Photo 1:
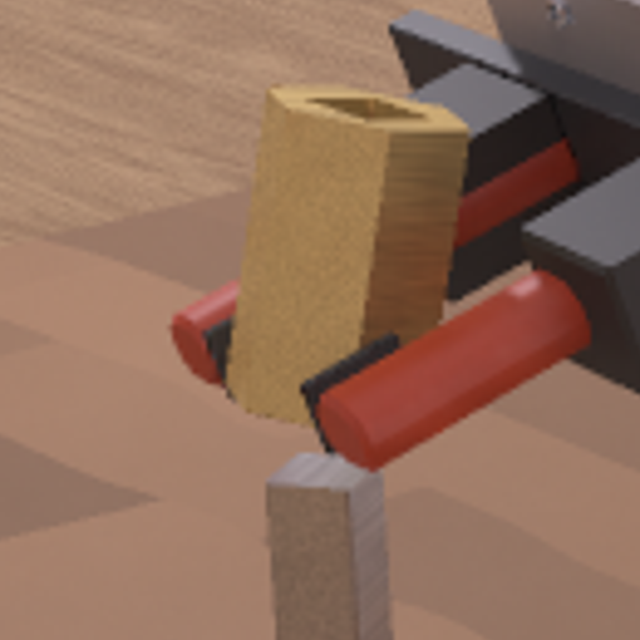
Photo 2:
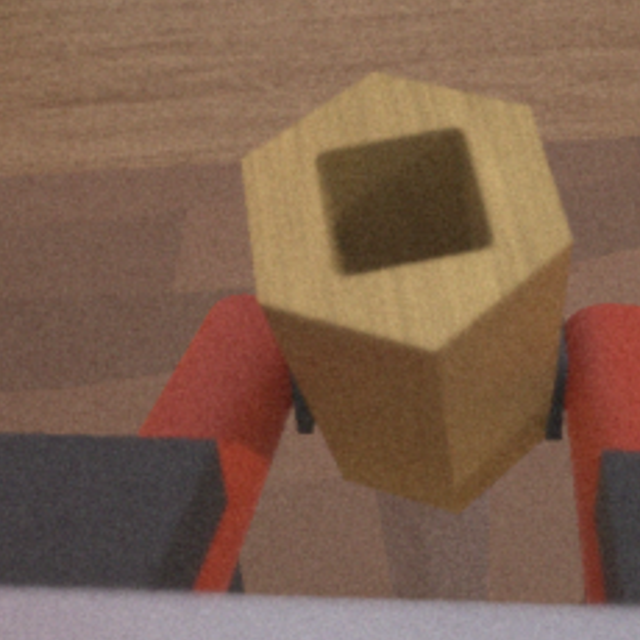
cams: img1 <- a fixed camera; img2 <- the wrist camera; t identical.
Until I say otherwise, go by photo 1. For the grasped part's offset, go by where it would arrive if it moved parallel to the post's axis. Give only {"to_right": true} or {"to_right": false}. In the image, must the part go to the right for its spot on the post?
{"to_right": false}

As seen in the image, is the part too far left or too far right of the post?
Too far right

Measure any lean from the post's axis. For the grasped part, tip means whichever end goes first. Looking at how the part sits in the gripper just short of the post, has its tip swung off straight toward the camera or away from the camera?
Its tip has swung 5° toward the camera.

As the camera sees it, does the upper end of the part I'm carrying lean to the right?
Yes

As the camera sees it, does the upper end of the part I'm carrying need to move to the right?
No

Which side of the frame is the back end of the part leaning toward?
Right

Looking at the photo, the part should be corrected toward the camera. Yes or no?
Yes
